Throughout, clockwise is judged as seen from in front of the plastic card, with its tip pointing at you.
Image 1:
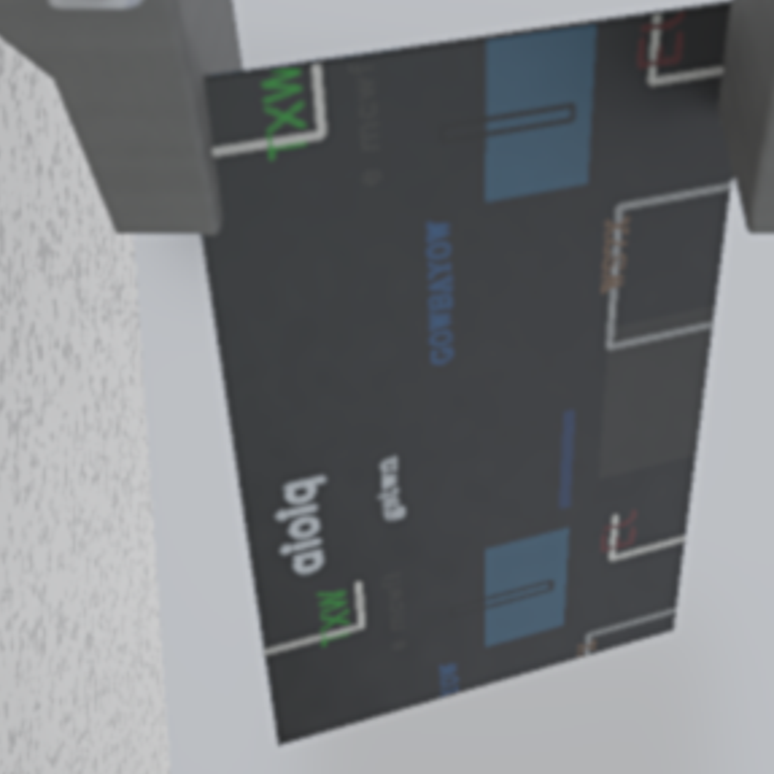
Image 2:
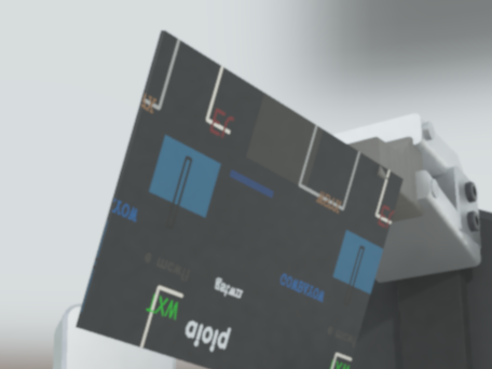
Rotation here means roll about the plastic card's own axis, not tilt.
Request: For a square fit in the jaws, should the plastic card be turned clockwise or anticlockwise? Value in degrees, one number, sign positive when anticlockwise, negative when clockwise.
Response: 21
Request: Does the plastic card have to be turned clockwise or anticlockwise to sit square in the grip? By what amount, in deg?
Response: 21° anticlockwise
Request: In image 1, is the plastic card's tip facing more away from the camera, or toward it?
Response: Away
